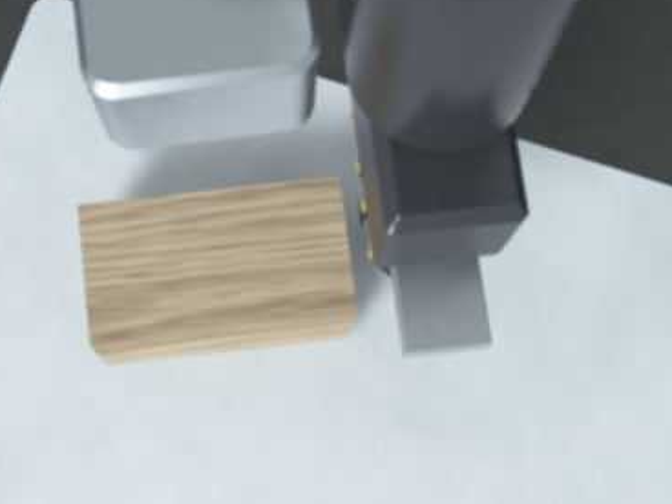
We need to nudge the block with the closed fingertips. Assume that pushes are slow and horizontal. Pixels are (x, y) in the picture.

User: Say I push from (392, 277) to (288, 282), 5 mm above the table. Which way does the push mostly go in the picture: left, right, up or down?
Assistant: left

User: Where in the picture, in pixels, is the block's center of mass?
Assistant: (218, 274)

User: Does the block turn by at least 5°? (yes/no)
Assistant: no
